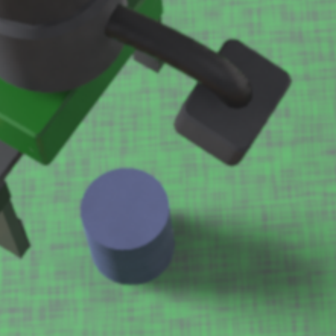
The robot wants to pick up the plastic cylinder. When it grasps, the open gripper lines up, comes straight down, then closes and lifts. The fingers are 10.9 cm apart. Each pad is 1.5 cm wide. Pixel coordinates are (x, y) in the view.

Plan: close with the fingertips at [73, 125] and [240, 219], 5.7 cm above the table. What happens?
The fingers miss it, and close on air.
